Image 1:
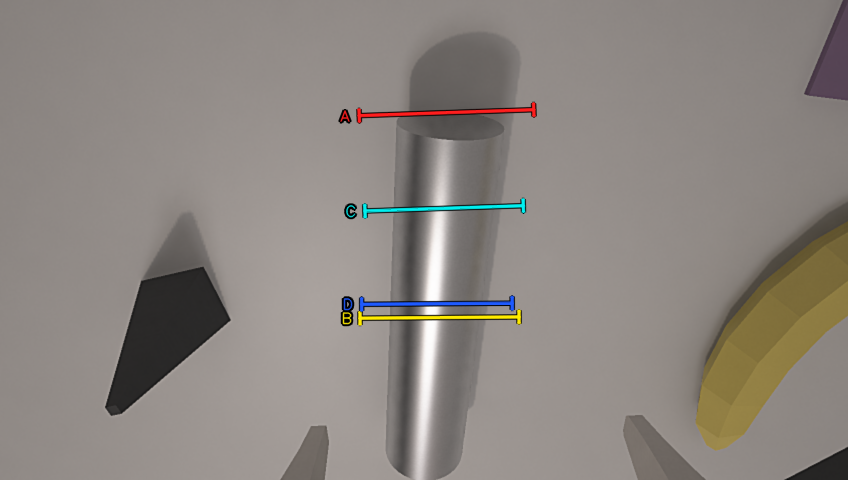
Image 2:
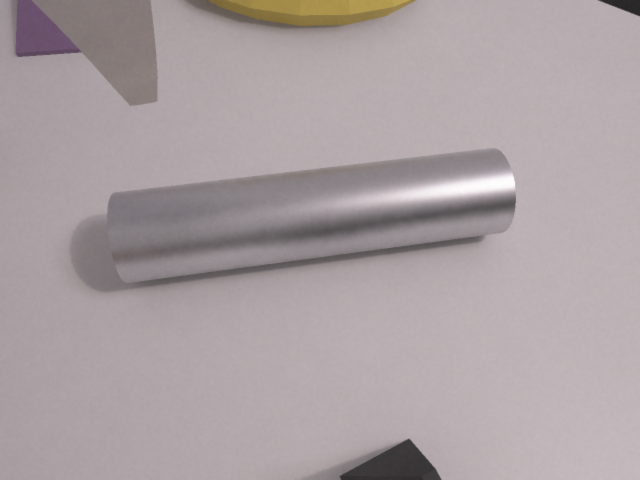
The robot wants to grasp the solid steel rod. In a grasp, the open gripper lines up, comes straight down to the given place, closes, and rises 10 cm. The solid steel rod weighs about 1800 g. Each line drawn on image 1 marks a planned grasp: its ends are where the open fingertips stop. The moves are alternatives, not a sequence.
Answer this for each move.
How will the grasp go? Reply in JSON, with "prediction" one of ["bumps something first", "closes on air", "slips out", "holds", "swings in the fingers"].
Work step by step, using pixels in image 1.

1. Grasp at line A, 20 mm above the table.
Open fingertips: (359, 115) and (533, 109)
Way in: clear.
The fingers overlap it by 6 mm from their tips.
They meet a corner or a slope.
That's too steep for friction to hold.
Answer: {"prediction": "slips out"}

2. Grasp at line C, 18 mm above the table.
Open fingertips: (364, 211) and (523, 205)
Way in: clear.
The fingers overlap it by 23 mm from their tips.
Width at the pads: 41 mm
Once gripped, the pads press on it about 5° from head-on.
Weight: about 1800 g
Center of mass: (434, 313), 52 mm horizontally from the middle of where it's gripped
That's more twist than the pads can resist.
Answer: {"prediction": "swings in the fingers"}
